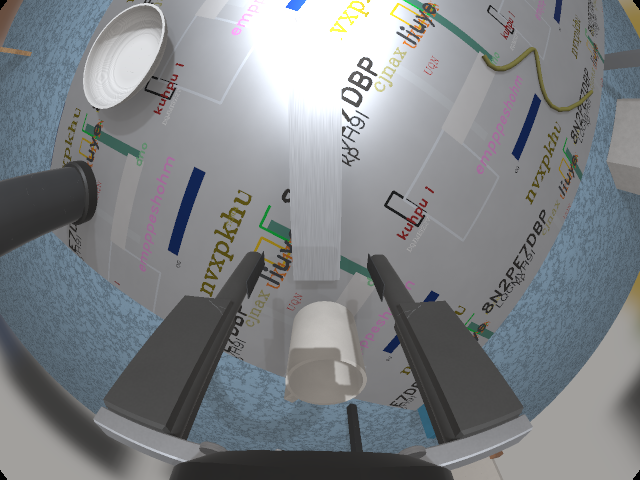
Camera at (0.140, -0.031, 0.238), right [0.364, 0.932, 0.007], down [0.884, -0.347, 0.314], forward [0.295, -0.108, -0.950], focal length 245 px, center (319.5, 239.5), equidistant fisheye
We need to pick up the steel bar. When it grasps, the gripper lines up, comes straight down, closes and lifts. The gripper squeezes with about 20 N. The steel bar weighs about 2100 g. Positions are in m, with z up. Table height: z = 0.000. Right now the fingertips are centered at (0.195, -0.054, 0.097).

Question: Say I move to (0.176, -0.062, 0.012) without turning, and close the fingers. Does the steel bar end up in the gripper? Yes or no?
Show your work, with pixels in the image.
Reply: Open fingertips: (267, 209) and (336, 210)
Their height above the table: 0.012 m
Way in: a finger hits the steel bar at (341, 209).
Answer: No

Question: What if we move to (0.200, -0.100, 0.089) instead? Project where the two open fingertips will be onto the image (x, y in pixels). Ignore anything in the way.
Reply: (214, 280) and (303, 284)

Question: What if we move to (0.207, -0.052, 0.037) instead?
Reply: (285, 242) and (360, 244)

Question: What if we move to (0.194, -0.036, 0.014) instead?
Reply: (298, 216) and (367, 218)

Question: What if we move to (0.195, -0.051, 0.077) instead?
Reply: (274, 246) and (366, 248)
